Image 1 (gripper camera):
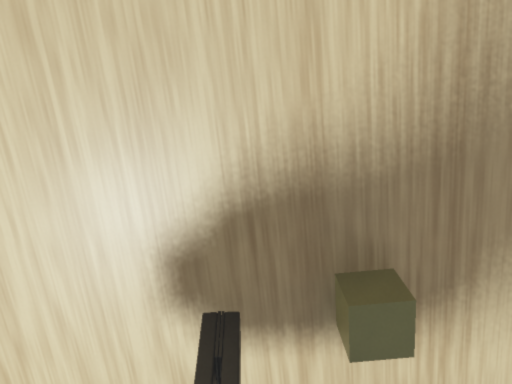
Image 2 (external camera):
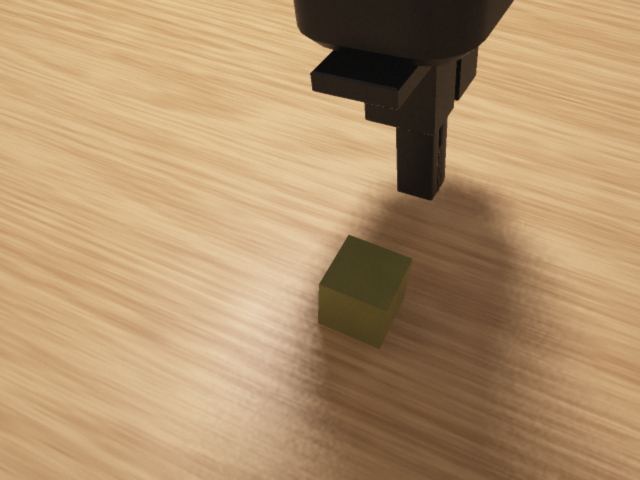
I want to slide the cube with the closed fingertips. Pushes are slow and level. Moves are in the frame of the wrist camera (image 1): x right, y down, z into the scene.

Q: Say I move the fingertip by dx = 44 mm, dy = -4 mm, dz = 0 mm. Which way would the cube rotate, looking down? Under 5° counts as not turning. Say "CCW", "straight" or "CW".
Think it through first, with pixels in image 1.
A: The push goes from (222, 325) to (350, 314).
In image 1, it goes mostly right.
The center of mass is at (372, 313).
The push's line passes through the center of mass.
Pushing right, through the center of mass, slides it with almost no turn.
Answer: straight

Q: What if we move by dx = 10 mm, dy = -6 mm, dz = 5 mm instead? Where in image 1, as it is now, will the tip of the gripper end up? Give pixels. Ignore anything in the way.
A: (251, 304)
